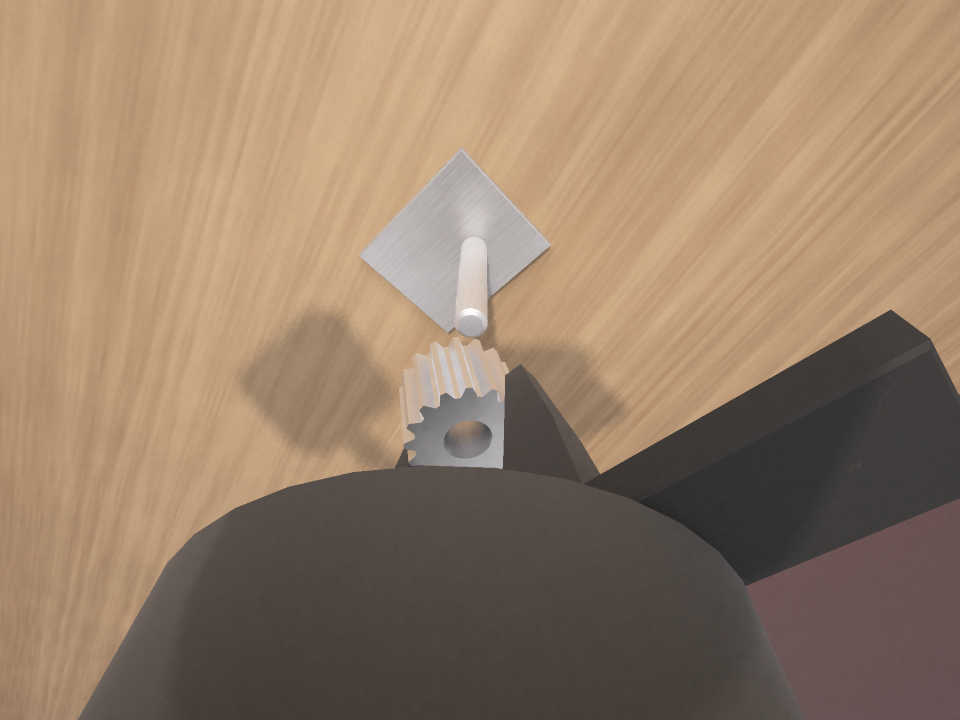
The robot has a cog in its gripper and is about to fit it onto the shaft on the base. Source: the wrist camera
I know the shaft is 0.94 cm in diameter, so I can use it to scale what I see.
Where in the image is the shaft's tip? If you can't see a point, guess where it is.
(470, 325)
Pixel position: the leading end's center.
(454, 385)
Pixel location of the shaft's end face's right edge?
(483, 326)
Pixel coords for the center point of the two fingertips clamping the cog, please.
(466, 413)
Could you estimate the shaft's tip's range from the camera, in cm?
14.3 cm
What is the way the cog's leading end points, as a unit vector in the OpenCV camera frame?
[-0.17, -0.53, 0.83]
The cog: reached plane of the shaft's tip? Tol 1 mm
No
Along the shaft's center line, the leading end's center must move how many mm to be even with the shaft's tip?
25.1 mm
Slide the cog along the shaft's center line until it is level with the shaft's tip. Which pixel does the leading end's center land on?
(459, 331)
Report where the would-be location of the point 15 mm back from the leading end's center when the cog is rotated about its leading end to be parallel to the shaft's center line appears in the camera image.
(451, 427)
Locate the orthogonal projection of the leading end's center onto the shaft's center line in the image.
(468, 379)
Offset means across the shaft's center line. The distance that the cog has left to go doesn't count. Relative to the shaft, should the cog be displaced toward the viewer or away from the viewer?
Toward the viewer
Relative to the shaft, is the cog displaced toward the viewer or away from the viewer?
Away from the viewer
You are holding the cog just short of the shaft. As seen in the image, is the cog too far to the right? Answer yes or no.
No
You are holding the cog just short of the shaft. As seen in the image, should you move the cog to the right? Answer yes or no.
Yes
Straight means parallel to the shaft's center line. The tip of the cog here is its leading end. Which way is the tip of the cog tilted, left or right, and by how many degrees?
Left, 10 degrees
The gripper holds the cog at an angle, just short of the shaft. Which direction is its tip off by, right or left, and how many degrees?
Left, 10 degrees
